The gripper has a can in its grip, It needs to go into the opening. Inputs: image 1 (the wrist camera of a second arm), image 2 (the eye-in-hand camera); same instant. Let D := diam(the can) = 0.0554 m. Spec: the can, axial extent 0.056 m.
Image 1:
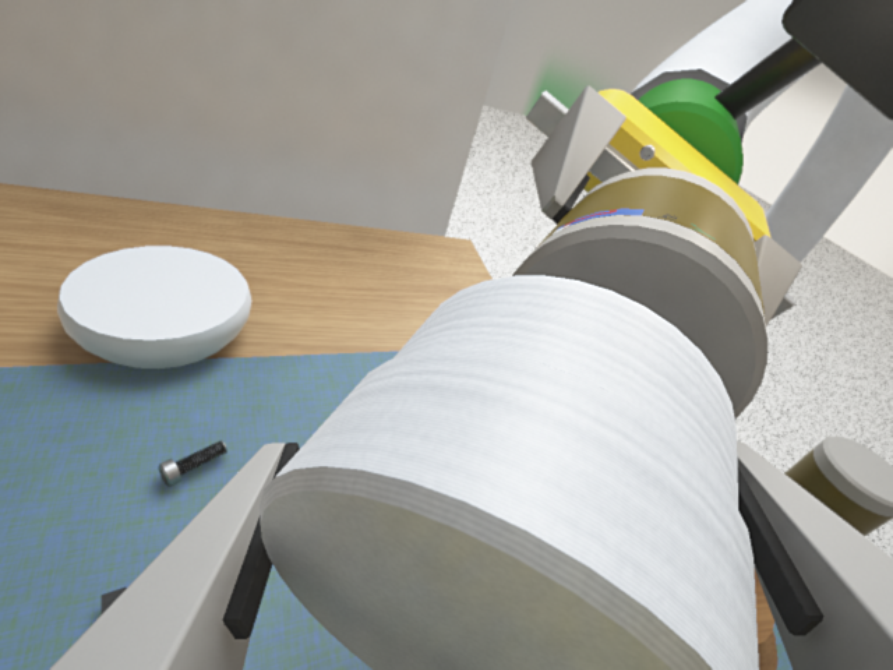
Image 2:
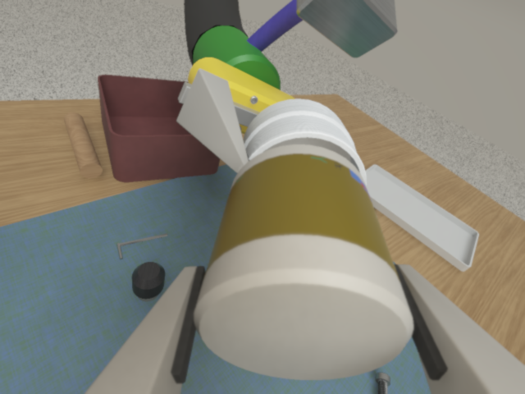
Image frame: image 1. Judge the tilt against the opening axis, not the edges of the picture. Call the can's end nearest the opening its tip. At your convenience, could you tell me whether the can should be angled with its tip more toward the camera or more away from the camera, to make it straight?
Away
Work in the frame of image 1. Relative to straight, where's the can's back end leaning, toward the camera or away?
It's leaning away from the camera.
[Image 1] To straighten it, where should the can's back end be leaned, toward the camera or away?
It should be leaned toward the camera.
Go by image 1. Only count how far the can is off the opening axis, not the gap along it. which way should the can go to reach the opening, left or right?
left
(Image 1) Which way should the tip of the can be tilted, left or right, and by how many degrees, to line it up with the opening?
Right, 2 degrees
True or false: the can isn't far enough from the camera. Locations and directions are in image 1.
True
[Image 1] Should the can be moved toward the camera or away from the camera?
away from the camera
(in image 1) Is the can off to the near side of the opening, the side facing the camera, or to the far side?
near
